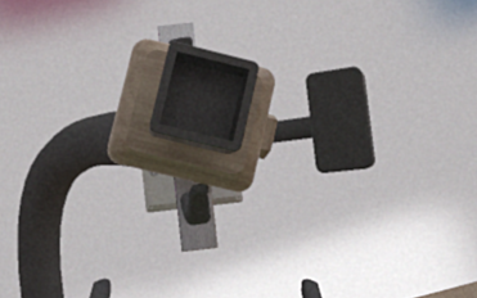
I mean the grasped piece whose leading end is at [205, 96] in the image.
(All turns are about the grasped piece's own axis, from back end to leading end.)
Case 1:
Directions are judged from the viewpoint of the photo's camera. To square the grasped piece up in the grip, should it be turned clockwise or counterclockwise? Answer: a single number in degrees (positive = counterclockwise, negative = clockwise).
19

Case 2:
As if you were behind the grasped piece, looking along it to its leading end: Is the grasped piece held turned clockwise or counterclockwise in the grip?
Counterclockwise

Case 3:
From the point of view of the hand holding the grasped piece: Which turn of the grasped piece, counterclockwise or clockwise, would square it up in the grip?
Clockwise
